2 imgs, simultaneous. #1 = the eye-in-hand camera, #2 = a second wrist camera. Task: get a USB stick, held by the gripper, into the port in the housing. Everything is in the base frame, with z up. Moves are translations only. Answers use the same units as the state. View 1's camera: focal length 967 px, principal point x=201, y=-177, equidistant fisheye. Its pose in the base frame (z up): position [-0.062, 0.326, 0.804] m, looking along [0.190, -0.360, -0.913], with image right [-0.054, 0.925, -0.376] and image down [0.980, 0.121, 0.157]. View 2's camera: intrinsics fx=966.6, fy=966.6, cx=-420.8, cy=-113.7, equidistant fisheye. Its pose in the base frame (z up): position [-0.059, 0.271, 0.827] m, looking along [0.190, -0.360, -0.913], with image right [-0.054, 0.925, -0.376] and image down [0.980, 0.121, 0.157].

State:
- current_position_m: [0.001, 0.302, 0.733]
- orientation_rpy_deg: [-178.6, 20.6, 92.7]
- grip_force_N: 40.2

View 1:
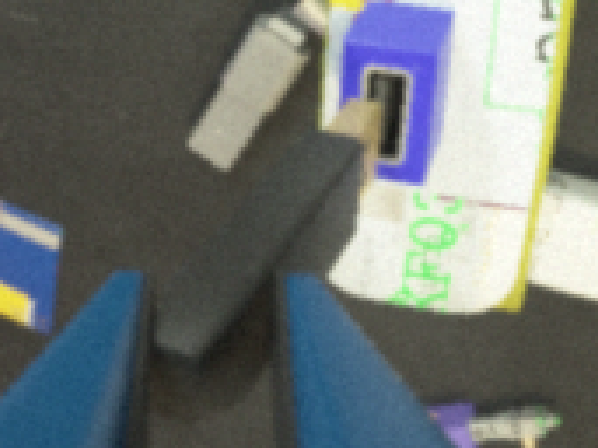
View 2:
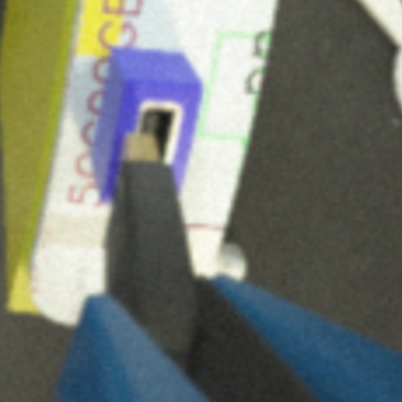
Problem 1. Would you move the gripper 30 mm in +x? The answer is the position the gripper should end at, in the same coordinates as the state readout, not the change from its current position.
[0.031, 0.302, 0.733]

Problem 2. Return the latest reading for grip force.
40.2 N
